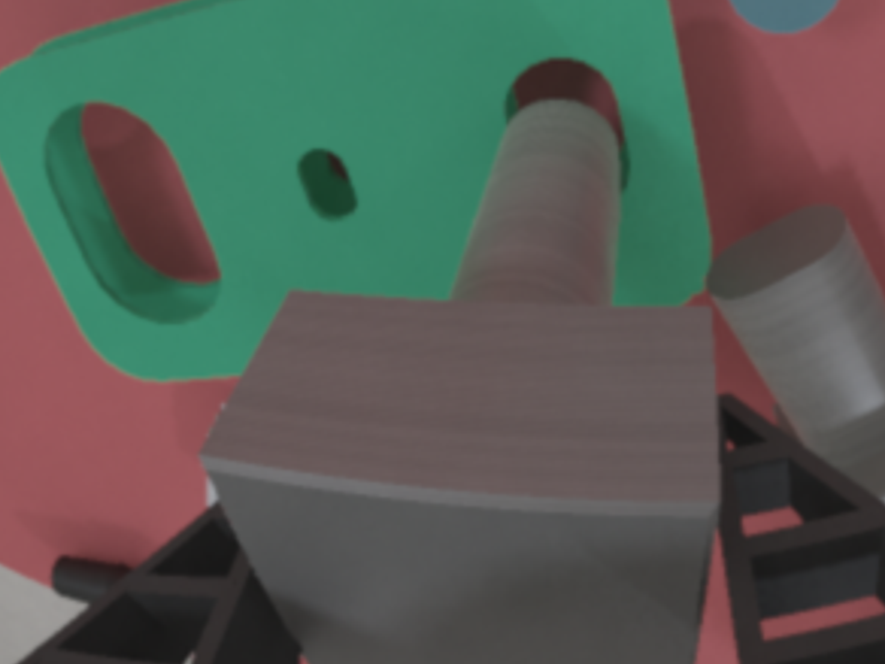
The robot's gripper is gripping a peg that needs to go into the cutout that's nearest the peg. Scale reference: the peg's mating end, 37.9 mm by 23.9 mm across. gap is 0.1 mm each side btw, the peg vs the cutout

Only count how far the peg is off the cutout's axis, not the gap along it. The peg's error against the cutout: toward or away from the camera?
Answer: Away
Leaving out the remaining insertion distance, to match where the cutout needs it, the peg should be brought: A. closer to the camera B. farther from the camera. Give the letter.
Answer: A
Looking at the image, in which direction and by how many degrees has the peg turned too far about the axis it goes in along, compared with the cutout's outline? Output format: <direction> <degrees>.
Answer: clockwise 10
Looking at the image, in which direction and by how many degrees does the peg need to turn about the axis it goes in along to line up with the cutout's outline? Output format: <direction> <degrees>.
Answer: counterclockwise 10
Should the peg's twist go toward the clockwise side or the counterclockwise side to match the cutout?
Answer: counterclockwise
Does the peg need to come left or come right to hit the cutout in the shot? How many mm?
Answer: Right, 1 mm
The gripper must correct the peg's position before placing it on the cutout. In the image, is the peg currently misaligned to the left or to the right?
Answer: To the left
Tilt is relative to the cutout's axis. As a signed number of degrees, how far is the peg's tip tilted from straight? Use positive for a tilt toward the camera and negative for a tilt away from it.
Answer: +4°
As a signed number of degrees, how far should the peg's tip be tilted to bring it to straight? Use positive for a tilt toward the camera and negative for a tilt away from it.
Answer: -4°
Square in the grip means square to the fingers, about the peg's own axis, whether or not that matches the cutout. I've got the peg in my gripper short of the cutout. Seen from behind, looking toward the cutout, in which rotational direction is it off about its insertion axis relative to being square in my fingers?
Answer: Clockwise
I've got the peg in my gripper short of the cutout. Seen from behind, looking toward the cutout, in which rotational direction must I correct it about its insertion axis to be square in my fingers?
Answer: Counter-clockwise
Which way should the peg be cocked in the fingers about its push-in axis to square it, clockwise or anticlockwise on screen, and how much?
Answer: anticlockwise, 10°
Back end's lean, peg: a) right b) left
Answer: b
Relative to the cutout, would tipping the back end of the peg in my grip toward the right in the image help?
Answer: Yes
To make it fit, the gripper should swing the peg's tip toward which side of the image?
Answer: Left
